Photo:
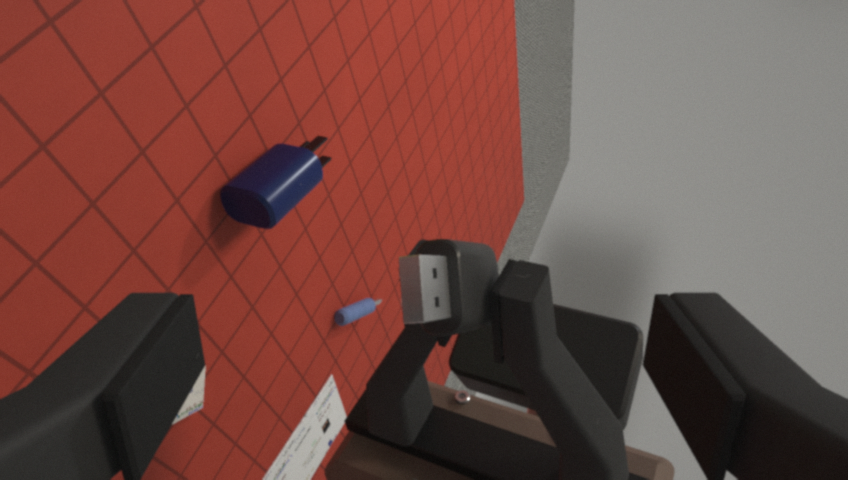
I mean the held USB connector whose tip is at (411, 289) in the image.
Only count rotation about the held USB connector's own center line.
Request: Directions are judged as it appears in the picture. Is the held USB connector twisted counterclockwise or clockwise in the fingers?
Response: Counterclockwise
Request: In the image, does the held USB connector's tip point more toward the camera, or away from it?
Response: Toward
